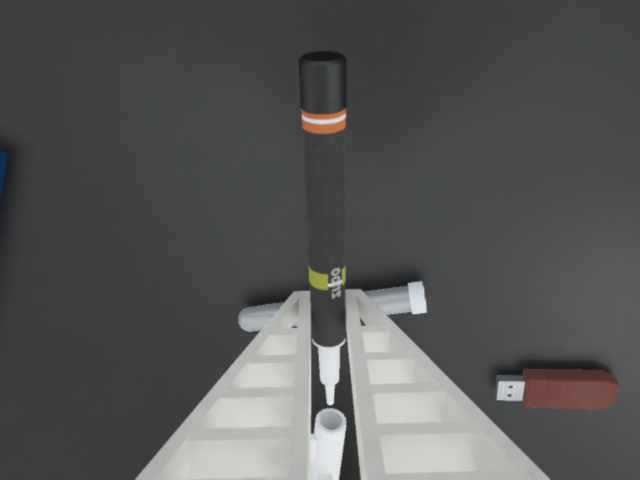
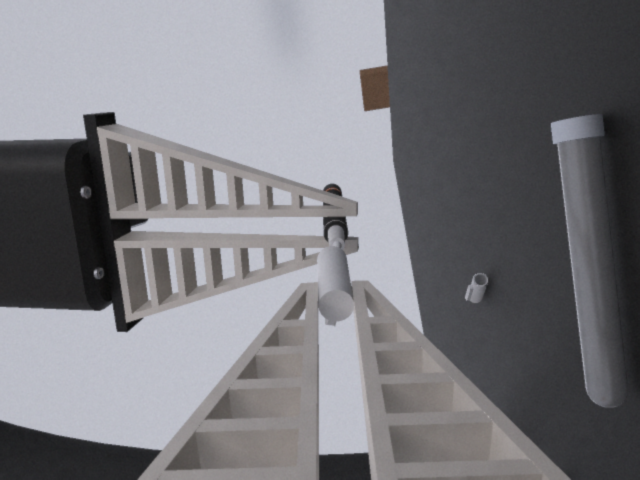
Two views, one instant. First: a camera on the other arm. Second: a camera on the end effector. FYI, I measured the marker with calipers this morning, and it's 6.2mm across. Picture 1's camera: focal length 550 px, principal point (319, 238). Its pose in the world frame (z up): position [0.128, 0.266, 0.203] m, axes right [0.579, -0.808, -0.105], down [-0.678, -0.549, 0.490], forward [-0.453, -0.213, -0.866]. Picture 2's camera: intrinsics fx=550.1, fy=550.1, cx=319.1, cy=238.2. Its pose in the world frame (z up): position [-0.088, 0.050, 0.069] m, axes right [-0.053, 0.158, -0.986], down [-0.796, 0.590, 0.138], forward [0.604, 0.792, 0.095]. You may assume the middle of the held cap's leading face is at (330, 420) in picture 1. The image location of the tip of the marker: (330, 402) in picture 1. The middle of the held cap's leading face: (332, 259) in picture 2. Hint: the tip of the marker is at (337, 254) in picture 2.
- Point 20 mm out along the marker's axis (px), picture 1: (331, 444)
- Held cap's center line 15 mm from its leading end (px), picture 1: (327, 450)
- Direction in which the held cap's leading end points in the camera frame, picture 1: [0.06, -0.84, -0.54]
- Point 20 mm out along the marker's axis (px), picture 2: (339, 274)
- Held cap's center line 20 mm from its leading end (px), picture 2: (334, 286)
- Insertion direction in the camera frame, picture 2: [0.00, -0.28, 0.96]
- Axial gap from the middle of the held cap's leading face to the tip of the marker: 5.6 mm
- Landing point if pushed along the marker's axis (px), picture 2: (331, 254)
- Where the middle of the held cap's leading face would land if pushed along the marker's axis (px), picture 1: (330, 407)
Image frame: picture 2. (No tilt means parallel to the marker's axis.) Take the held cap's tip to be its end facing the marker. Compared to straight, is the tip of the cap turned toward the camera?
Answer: Yes
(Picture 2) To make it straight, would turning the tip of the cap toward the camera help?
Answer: No
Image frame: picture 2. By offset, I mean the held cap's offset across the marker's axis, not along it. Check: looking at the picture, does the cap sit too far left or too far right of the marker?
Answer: Too far left
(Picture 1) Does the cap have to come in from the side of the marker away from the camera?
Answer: No
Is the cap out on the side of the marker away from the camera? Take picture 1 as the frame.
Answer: No
